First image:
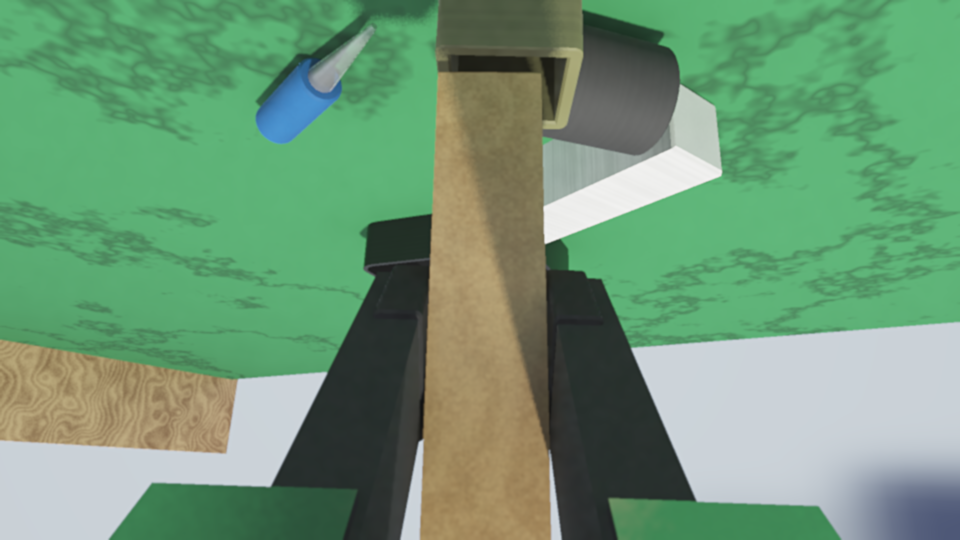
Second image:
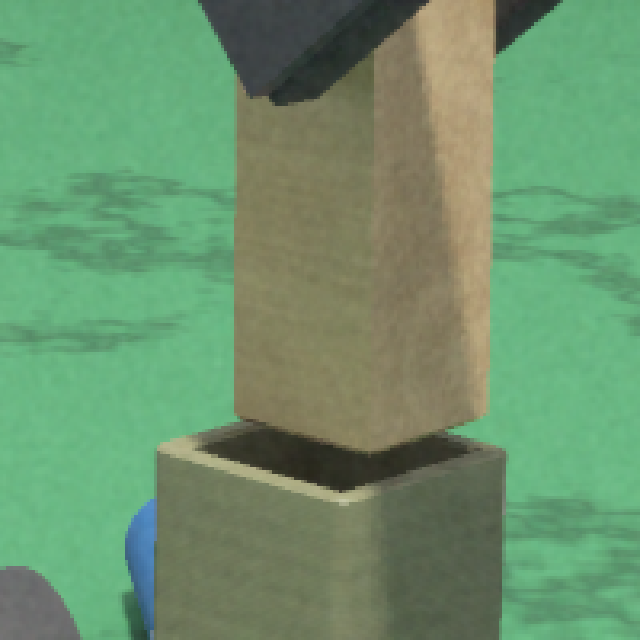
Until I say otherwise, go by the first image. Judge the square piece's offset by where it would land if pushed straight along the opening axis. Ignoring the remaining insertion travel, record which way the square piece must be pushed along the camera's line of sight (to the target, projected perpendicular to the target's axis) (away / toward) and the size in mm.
Away, 1.1 mm
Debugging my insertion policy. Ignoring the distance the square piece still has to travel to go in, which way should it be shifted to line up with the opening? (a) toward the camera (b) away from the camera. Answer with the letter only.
b
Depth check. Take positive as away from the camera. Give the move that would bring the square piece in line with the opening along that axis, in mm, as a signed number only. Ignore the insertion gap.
+1.1
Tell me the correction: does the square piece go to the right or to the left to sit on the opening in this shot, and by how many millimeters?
To the right, 3.9 millimeters
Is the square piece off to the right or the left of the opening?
It's off to the left.
